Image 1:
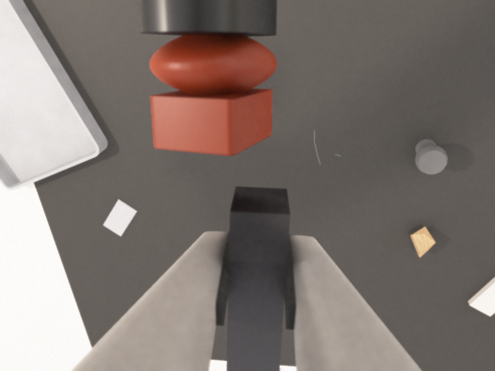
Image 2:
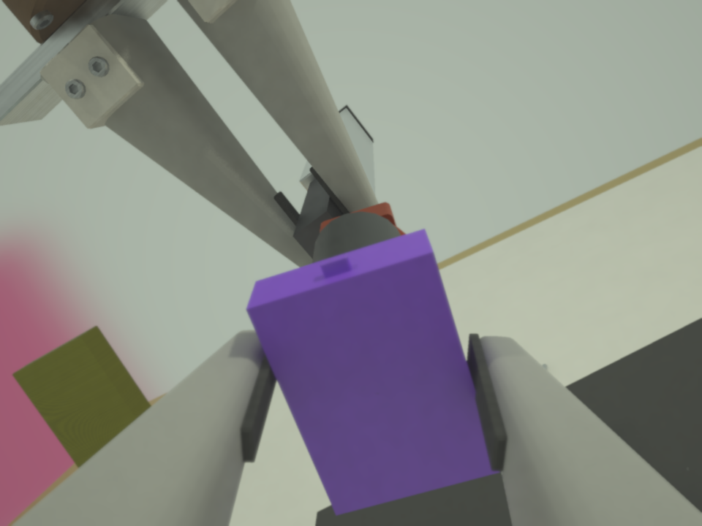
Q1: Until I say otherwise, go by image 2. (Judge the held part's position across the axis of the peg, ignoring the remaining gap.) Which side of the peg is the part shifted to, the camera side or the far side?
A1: The camera side, 3.3 mm.
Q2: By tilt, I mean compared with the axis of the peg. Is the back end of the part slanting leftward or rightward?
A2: It slants rightward.
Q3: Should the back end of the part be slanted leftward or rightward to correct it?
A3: It should be slanted leftward.
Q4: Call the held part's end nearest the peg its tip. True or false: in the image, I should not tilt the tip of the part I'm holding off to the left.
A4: True
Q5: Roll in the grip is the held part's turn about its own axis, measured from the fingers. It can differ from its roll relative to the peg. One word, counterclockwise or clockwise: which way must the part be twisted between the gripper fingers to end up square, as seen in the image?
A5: clockwise
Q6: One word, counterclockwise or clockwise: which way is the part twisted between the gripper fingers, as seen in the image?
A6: counterclockwise
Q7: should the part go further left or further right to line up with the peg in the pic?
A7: further left
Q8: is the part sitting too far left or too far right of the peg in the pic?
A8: too far right
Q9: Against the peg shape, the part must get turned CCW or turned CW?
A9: CCW
